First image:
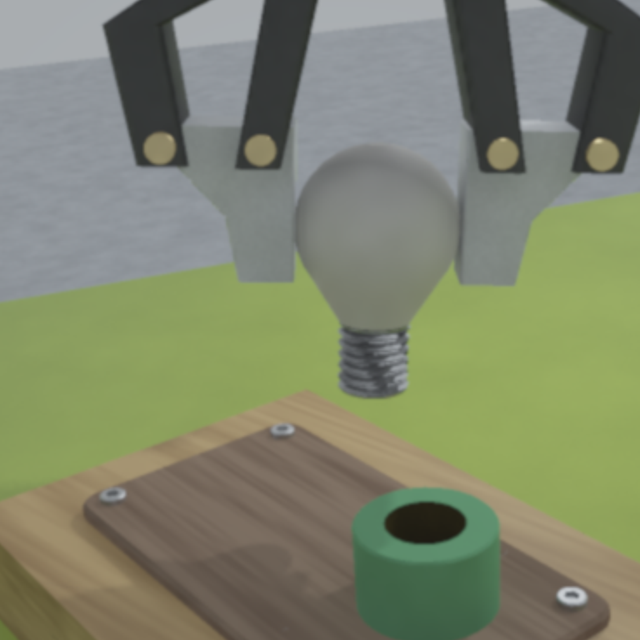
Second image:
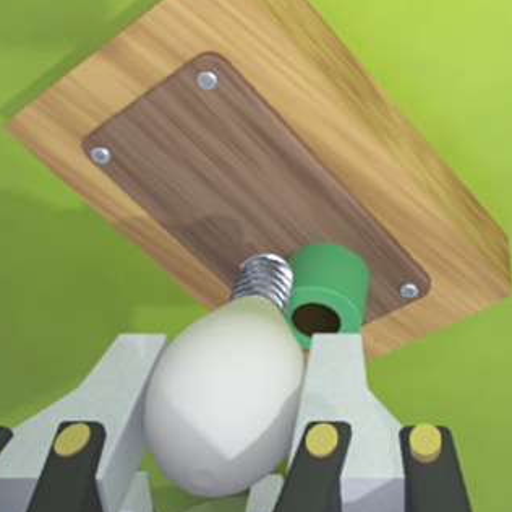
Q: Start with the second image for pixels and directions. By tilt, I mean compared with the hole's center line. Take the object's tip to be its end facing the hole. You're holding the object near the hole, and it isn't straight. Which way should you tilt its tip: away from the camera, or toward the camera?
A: toward

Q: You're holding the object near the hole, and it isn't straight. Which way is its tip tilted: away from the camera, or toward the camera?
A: away

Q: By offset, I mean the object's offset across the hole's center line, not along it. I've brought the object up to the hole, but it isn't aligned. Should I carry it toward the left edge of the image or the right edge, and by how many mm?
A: The right edge, 14 mm

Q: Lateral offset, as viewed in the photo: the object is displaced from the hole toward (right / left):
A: Left

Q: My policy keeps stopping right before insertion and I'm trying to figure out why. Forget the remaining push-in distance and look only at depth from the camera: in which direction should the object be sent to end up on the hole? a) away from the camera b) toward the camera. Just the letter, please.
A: a

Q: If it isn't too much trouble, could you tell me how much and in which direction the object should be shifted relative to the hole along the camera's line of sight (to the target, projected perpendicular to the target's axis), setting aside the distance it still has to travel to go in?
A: 23 mm away from the camera

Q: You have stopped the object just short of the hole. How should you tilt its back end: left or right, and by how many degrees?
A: Left, 2.7°
